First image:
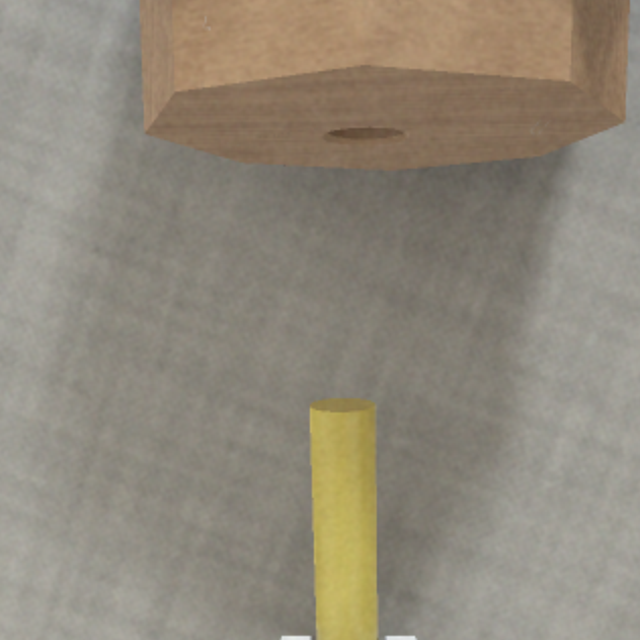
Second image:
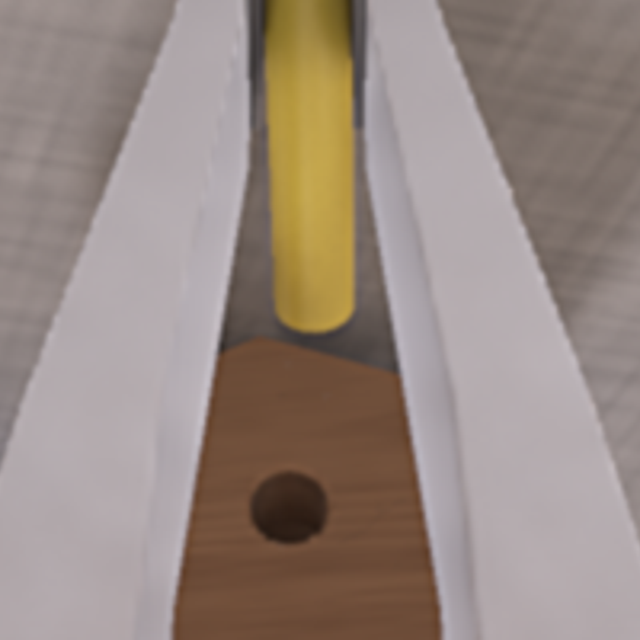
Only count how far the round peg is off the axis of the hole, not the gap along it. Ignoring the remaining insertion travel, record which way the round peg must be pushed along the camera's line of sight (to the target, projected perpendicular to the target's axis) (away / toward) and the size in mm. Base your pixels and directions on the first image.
Toward, 7.2 mm

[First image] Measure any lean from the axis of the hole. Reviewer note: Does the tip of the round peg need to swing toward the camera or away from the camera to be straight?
The tip needs to swing 11° away from the camera.

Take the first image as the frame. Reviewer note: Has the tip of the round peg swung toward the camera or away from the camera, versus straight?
The tip has swung 11° toward the camera.

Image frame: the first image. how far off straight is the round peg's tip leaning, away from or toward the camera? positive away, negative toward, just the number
-11°

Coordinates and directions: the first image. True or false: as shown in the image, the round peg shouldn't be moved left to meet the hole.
True
